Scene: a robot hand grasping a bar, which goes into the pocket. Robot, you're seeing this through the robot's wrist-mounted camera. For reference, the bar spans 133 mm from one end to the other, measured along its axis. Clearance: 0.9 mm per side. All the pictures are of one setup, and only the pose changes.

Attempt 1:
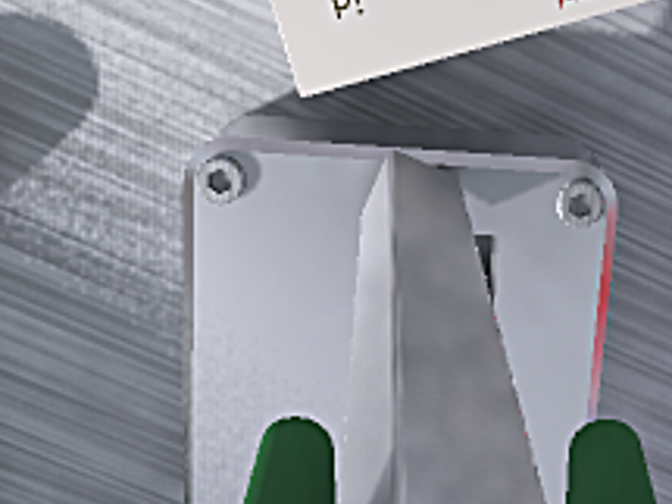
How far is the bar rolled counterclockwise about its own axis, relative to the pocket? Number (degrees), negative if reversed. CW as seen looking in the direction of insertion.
-20.3
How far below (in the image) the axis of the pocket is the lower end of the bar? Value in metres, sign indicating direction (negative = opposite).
-0.0120
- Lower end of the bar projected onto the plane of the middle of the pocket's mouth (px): (412, 188)

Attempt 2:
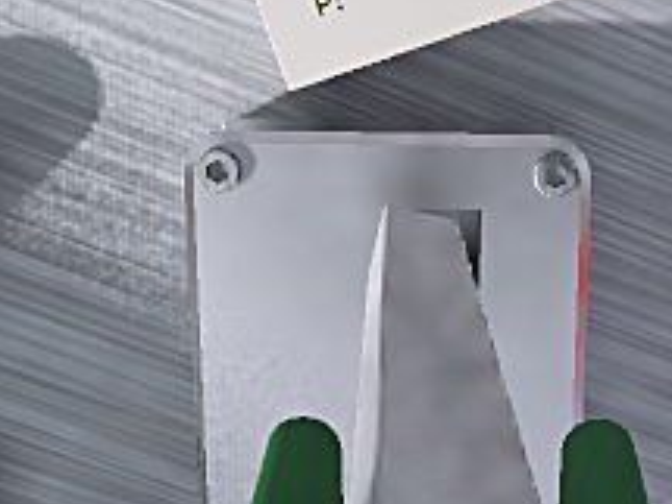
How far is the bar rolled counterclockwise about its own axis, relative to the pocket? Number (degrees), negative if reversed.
-13.4
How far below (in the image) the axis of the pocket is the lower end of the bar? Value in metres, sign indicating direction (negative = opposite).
-0.0037
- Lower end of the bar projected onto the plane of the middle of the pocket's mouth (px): (417, 224)

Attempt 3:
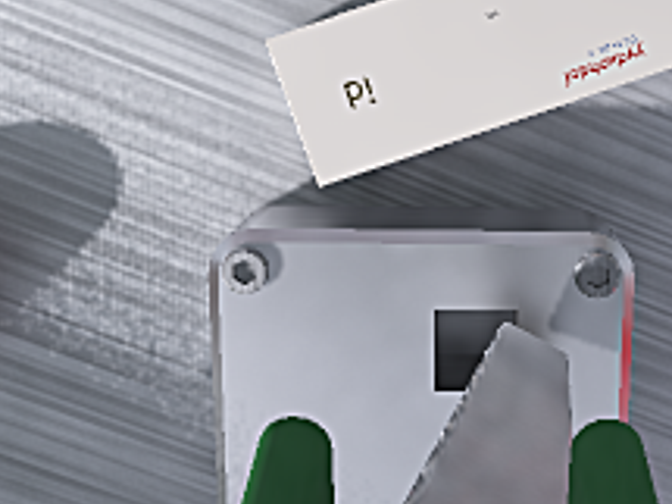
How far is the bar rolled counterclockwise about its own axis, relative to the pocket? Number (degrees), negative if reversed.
-27.1
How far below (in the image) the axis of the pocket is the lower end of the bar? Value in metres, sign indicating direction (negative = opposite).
0.0005
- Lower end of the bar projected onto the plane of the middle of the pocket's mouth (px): (516, 353)
